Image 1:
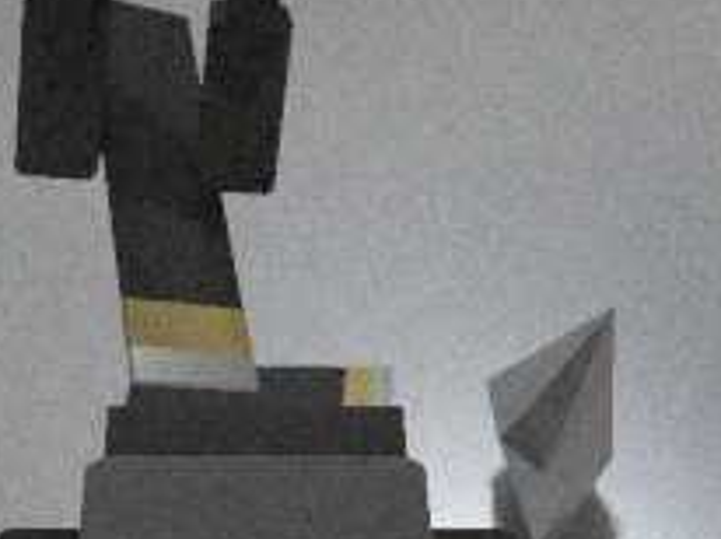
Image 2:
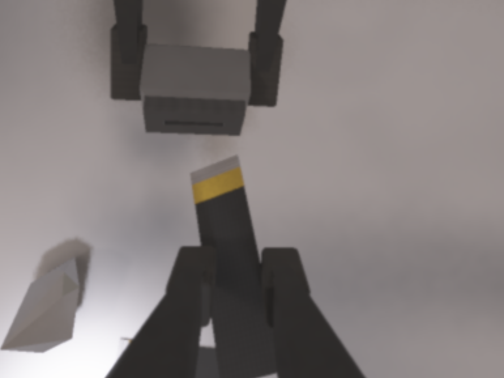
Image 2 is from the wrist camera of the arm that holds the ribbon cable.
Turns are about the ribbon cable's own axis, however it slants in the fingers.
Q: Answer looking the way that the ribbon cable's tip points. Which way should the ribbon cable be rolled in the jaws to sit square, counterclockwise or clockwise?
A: clockwise
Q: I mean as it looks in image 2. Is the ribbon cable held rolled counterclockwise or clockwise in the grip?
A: counterclockwise
